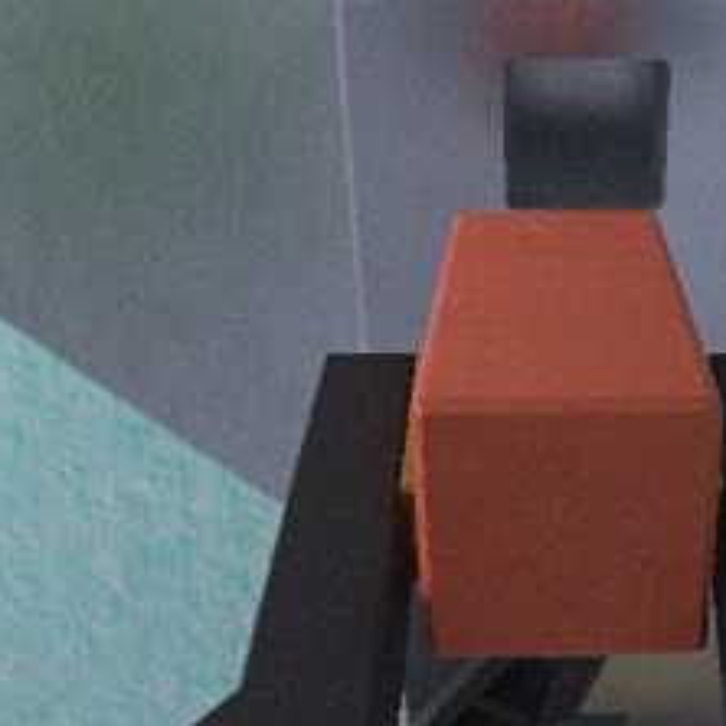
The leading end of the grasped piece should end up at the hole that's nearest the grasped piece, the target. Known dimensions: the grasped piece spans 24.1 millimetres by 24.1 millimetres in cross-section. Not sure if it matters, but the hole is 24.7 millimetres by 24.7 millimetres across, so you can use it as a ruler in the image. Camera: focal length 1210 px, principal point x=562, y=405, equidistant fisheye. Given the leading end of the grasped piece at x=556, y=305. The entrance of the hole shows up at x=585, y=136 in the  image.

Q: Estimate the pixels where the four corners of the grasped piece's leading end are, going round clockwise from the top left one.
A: x=462, y=218, x=650, y=216, x=646, y=388, x=468, y=390
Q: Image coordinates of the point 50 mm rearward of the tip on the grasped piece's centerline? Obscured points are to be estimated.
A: x=565, y=507
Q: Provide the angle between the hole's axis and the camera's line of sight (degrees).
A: 20°
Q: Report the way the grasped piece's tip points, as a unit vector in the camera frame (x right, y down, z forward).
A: [-0.02, -0.41, 0.91]
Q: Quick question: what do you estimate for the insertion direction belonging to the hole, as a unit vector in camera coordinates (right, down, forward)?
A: [0.00, -0.55, 0.84]
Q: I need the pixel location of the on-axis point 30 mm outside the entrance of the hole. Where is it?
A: x=590, y=217
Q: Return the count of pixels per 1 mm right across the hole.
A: 6.6
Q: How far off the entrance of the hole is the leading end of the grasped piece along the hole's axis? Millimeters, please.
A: 43.3 mm
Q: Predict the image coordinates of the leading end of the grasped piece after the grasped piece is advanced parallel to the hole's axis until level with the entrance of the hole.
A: x=557, y=171
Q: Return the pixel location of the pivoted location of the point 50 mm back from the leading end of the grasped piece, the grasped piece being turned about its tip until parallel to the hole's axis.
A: x=555, y=580
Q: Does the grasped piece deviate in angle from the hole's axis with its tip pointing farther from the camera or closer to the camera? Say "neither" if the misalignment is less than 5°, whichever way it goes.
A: farther
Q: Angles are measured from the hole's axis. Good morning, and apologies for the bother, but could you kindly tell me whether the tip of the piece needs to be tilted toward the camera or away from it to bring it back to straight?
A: Toward
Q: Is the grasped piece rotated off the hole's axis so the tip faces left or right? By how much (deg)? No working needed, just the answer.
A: left, 1°
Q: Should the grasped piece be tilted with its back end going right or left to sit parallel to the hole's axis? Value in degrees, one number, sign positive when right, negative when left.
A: -1
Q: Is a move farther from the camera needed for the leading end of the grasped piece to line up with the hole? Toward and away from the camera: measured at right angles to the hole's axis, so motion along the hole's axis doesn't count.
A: no
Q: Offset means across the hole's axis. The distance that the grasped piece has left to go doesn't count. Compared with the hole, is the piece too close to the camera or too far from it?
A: Too far
